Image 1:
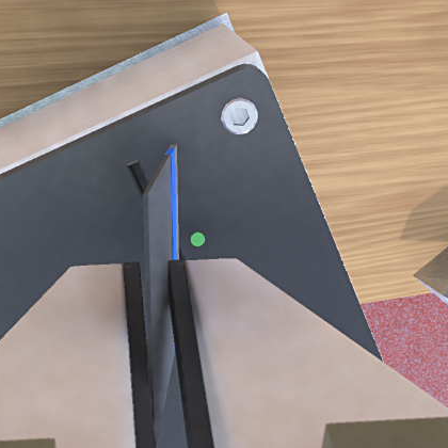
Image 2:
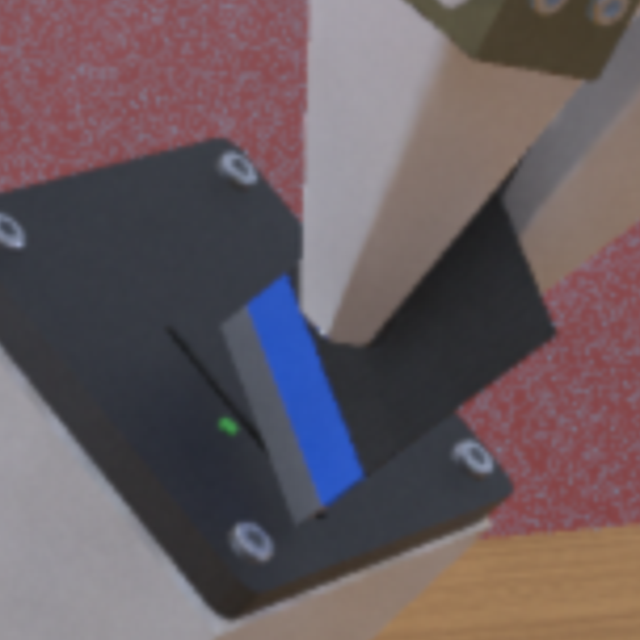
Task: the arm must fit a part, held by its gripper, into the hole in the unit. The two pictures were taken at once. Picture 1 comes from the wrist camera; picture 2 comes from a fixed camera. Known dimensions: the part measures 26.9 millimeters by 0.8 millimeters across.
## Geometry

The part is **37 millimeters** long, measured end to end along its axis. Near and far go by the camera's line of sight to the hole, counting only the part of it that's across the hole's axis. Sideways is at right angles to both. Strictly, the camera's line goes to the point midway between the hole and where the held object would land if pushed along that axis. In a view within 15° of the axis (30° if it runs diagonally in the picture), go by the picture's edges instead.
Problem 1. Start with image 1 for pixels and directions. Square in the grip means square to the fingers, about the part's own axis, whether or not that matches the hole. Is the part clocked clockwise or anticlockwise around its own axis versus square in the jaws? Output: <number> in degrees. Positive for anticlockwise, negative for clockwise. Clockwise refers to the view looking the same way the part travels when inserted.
-1
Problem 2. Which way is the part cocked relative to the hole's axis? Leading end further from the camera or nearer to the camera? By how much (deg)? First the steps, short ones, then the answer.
If it were straight, the part would be seen about 19° from end-on
It's seen about 14° from end-on
Its rear end leans 19 - 14 = 5° nearer to the camera, so its leading end points further from the camera
Answer: 5° further
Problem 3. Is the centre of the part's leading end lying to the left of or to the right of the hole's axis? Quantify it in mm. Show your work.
Leading end at (175, 239), hole at (173, 249)
Gap along the axis ≈ 1.8 mm
Pushed straight in, it lands at (175, 235)
Its miss has a component of 3.4 px to the right
Scale that way ≈ 6.96 px/mm
Offset = 3.4 / 6.96 = 0.5 mm
Answer: 0.5 mm right
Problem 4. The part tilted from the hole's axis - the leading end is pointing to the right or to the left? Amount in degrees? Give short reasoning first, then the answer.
Leading end at (175, 239)
30 mm back along its center line: (155, 306)
If it were straight, that would be at (183, 328)
The difference has a component of 26.0 px to the left
At about 9.41 px/mm, that's 26.0 / 9.41 = 2.8 mm
Its rear end leans asin(2.8 / 30) = 5° that way, so its leading end points to the right
Answer: 5° right
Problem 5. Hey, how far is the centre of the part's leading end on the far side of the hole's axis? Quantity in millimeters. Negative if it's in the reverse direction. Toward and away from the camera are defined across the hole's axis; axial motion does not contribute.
-2.0
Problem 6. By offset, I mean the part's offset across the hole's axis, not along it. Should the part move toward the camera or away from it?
away
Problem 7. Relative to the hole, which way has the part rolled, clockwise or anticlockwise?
clockwise
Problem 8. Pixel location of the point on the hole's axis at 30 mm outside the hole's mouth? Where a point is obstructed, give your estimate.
(180, 338)
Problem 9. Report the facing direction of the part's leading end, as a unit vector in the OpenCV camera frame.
[0.12, -0.24, 0.96]
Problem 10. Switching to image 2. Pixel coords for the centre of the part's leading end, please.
(260, 425)
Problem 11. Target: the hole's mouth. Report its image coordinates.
(245, 421)
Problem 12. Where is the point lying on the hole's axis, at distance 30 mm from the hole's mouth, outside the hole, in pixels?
(421, 242)
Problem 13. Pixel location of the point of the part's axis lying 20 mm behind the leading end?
(394, 322)
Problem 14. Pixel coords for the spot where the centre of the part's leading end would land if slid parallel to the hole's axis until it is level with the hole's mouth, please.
(249, 435)
